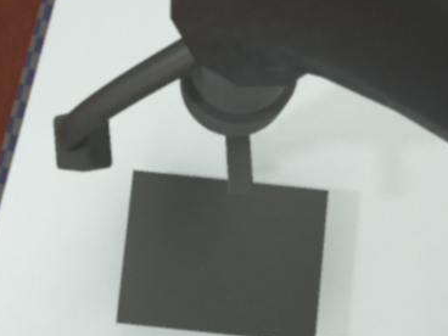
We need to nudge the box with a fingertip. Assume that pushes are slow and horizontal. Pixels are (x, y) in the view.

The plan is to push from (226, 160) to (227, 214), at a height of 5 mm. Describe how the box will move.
It slides along with almost no turn.
